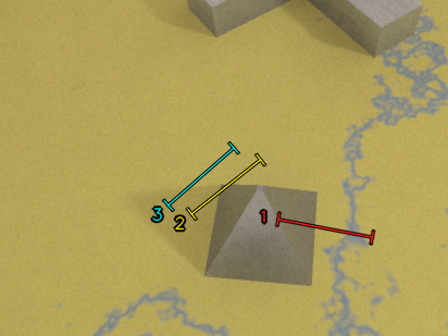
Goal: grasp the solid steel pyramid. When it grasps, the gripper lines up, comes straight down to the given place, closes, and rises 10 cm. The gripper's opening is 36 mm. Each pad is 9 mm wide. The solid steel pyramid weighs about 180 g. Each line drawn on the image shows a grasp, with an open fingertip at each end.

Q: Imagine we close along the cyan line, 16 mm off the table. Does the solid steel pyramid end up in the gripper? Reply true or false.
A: false
